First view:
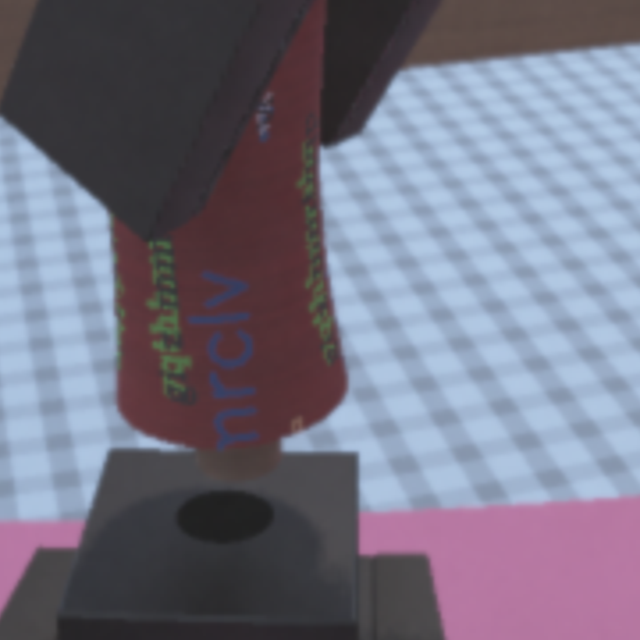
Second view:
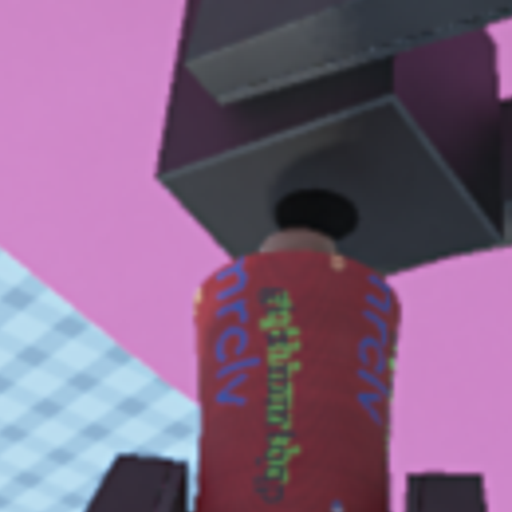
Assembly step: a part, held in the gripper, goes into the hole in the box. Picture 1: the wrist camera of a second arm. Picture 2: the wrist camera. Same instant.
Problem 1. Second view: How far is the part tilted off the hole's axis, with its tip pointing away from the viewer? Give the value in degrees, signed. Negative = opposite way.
-2
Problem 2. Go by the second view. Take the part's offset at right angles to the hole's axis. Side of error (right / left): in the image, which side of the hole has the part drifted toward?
Left
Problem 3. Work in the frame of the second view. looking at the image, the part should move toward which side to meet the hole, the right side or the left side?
the right side
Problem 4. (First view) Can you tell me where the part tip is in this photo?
(239,459)
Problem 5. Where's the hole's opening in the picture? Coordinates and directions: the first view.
(224,515)
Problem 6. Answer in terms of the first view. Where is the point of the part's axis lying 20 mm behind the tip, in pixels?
(219,255)
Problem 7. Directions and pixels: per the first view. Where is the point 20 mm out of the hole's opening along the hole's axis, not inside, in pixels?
(214,318)
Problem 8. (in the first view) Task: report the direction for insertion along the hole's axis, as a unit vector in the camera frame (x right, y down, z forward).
[0.00, 0.95, 0.31]
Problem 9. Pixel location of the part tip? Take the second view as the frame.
(299,252)
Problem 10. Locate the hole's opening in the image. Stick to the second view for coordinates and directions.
(316,216)
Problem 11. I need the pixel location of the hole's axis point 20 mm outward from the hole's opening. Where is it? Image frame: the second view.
(304,376)
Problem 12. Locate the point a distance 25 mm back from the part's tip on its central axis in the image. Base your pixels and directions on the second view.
(293,470)
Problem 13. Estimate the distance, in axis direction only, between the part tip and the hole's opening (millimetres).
6 mm
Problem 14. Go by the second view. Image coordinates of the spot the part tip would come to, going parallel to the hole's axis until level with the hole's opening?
(302,210)
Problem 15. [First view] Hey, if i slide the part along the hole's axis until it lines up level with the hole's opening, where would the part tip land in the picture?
(241,511)
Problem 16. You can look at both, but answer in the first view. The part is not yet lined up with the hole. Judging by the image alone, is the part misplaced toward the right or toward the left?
Toward the right
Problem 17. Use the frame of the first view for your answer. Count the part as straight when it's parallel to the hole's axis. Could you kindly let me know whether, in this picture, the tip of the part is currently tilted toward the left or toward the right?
The tip is tilted toward the right.
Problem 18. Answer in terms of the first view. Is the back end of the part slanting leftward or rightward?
It slants leftward.
